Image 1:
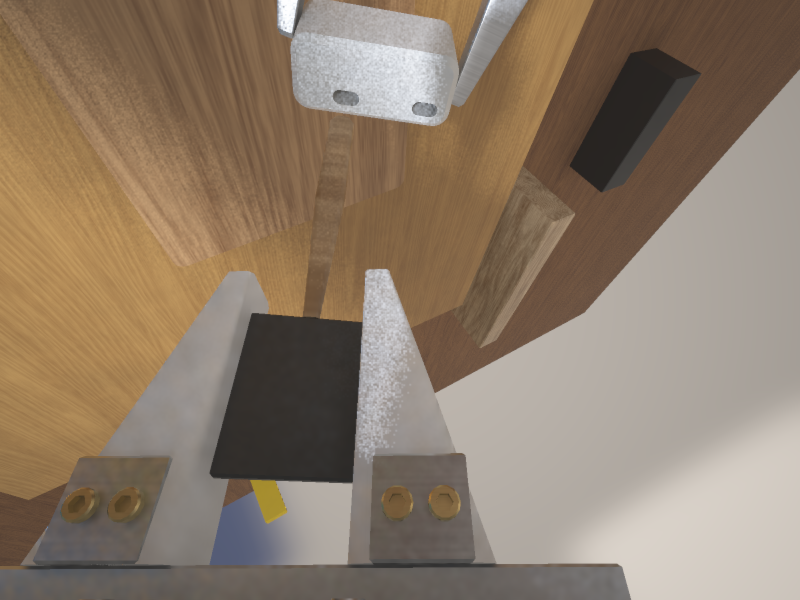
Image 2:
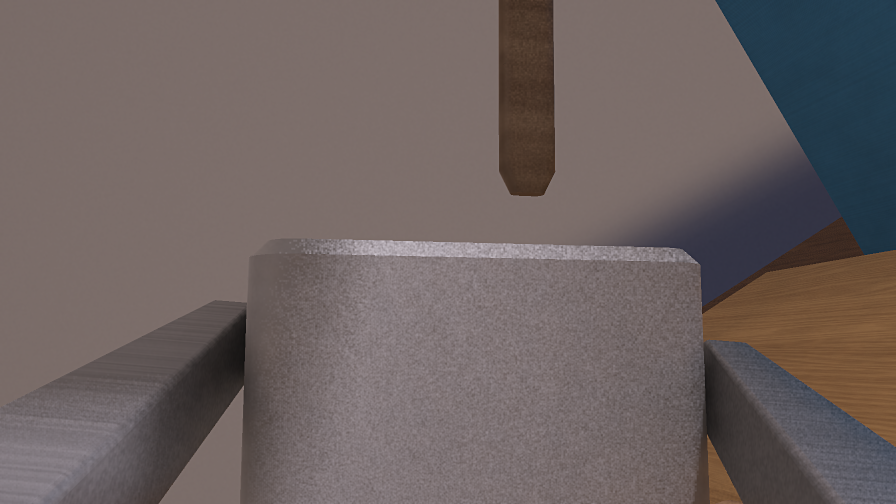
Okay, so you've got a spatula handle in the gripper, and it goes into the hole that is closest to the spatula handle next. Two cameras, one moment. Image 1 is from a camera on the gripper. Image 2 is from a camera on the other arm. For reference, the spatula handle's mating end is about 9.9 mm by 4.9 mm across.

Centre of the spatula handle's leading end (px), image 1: [342, 119]
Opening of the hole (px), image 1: [345, 98]
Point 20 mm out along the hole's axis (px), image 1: [341, 124]
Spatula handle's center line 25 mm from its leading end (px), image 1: [336, 156]
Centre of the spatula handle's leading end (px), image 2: [527, 194]
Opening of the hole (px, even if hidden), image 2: [530, 260]
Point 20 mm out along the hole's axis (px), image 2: [529, 144]
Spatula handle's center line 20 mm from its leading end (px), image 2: [526, 83]
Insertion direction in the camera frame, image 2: [0.00, 0.99, -0.13]
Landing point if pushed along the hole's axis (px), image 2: [527, 262]
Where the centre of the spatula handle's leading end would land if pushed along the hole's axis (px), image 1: [345, 104]
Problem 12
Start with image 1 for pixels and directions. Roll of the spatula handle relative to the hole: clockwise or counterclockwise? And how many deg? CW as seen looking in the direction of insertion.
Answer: 0°
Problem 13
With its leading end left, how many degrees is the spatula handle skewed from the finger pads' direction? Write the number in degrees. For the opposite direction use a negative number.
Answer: 0
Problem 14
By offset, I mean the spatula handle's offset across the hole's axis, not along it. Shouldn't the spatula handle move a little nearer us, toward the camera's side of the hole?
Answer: Yes
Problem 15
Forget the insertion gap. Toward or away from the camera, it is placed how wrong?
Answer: Too far away from the camera
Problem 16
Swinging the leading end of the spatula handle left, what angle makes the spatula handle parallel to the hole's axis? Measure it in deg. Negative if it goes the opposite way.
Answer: 0
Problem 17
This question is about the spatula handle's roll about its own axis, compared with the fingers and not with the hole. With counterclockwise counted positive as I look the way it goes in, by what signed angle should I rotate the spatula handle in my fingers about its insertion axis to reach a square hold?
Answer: 10°
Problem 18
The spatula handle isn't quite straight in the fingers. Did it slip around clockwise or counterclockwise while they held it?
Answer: It slipped around clockwise, 10 degrees.
